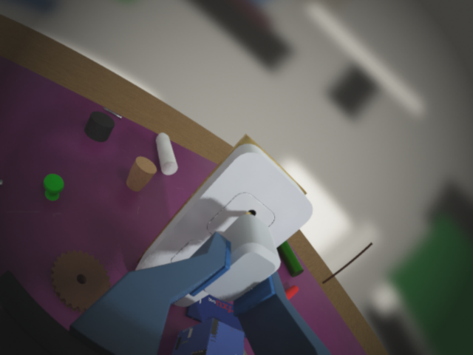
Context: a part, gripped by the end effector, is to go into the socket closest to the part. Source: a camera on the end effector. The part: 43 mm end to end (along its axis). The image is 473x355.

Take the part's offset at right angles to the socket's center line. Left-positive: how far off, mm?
2.0 mm
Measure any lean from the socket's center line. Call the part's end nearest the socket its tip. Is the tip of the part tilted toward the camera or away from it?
away
